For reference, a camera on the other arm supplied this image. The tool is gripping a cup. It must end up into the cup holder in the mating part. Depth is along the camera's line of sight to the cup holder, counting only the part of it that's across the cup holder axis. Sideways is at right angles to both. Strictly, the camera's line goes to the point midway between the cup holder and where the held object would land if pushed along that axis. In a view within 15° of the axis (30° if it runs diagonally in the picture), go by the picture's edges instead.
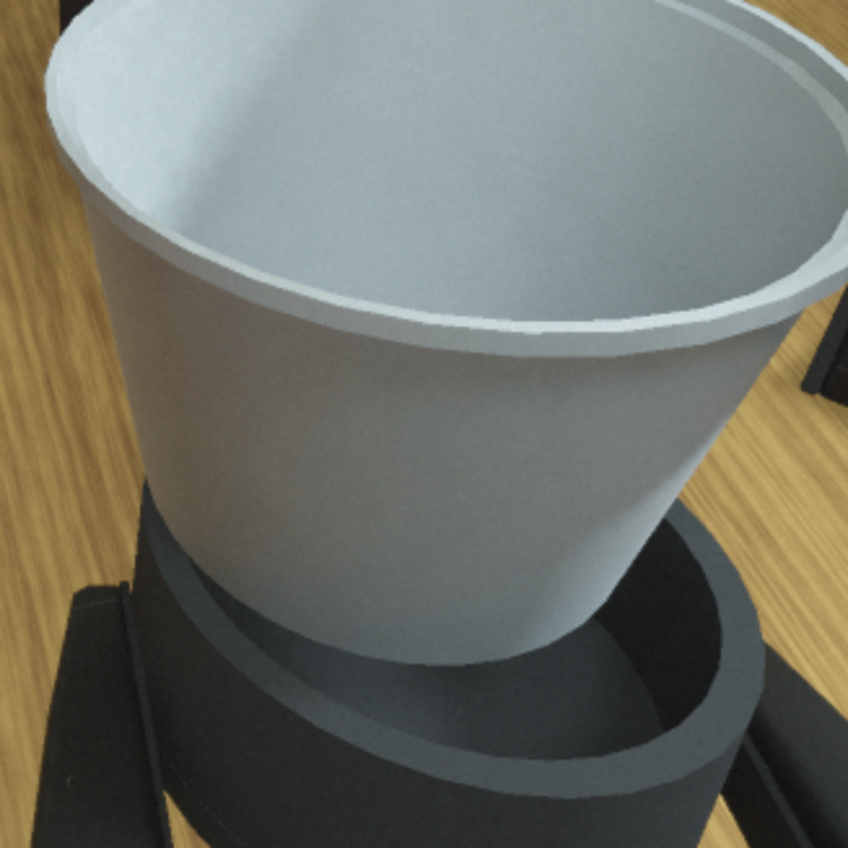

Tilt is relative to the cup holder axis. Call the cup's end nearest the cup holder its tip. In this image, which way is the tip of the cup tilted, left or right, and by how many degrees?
Right, 2 degrees
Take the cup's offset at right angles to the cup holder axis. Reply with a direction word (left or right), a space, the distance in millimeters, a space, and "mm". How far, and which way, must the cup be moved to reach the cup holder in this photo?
right 6.5 mm
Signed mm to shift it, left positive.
-6.5 mm
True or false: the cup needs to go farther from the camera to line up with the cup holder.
False
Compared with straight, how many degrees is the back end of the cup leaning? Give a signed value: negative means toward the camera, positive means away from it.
-8°
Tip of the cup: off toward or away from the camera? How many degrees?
Away, 8°
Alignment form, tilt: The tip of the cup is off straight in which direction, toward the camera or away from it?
The tip is off straight by 8° away from the camera.
